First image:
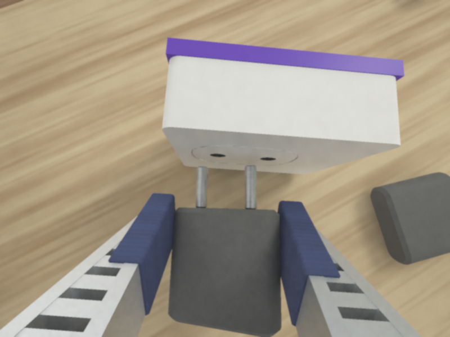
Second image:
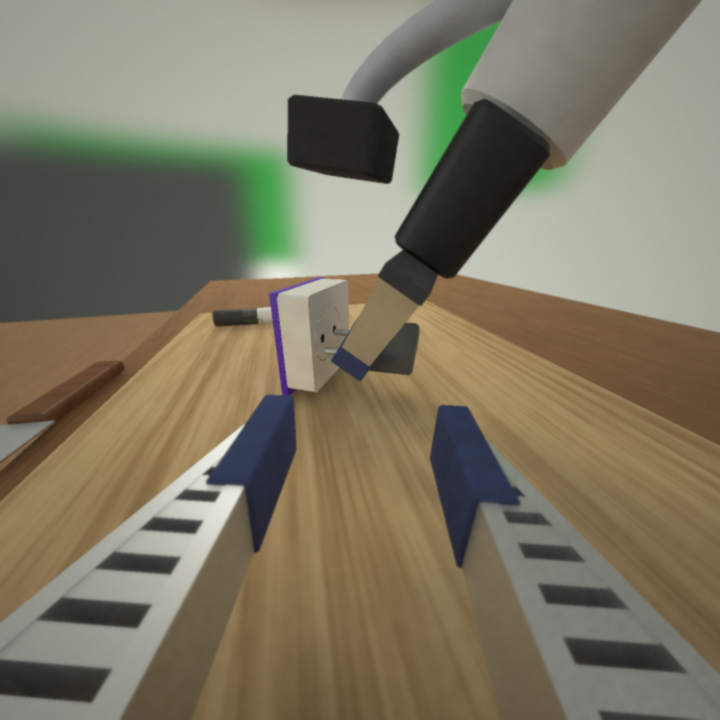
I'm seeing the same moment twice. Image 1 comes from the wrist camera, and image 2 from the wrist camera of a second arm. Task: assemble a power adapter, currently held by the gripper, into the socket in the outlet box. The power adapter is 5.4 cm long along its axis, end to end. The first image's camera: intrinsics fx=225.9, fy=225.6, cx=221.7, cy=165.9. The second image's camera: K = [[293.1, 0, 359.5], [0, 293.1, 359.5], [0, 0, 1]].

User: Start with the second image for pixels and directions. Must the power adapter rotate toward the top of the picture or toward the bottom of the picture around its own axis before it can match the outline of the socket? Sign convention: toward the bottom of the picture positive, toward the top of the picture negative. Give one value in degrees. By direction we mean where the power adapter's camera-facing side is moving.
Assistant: -19

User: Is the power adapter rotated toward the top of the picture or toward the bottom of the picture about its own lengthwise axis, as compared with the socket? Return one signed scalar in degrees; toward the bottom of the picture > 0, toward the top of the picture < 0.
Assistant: 19

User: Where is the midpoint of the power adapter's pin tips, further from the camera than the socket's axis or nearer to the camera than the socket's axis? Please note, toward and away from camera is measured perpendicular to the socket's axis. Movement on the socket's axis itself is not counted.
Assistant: Nearer

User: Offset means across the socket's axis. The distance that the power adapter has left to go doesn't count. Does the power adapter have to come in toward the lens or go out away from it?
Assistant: out

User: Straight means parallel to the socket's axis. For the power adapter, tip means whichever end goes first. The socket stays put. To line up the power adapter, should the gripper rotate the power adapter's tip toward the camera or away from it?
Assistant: Rotate the tip 2° away from the camera.

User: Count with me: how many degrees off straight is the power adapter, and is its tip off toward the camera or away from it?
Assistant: 2 degrees, toward the camera.

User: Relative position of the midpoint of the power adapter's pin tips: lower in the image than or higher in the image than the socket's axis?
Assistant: Lower

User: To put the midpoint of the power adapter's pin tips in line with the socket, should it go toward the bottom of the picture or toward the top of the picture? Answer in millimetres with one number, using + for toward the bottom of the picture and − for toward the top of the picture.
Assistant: -4.6

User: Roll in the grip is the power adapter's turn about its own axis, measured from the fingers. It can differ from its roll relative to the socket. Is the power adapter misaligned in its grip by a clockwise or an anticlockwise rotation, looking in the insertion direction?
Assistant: Anticlockwise

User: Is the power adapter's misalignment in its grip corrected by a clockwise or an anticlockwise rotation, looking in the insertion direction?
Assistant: Clockwise

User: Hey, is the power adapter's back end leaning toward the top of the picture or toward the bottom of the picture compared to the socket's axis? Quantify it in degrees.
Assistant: Up, 1°

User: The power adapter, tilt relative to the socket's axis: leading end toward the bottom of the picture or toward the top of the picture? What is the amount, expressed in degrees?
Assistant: Down, 1°
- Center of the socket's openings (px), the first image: (243, 157)
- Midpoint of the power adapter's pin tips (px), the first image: (225, 166)
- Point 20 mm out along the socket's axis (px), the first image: (240, 211)
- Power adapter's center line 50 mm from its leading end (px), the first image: (222, 308)
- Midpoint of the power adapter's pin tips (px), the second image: (330, 341)
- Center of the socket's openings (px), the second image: (328, 333)
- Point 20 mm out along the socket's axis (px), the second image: (357, 336)
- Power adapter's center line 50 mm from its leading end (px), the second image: (409, 347)
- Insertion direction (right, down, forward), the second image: [-0.95, -0.12, 0.29]
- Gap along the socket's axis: 3.5 mm
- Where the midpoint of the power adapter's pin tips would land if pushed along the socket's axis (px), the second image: (325, 340)
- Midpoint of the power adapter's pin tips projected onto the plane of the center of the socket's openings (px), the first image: (226, 157)

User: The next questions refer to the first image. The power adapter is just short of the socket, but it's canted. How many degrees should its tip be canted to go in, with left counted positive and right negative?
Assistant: -2°

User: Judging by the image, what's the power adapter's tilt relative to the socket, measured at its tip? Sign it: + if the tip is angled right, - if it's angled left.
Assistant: -2°
